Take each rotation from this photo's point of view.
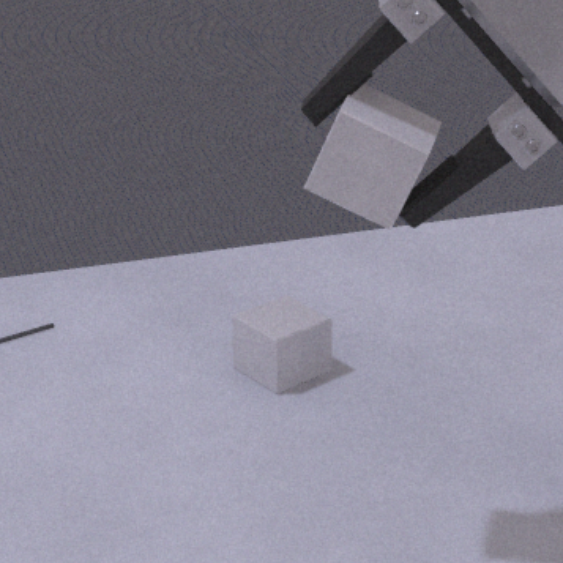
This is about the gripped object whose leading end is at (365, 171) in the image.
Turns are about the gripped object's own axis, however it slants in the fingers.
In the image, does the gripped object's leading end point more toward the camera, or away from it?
toward

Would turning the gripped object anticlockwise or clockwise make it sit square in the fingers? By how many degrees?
clockwise, 23°
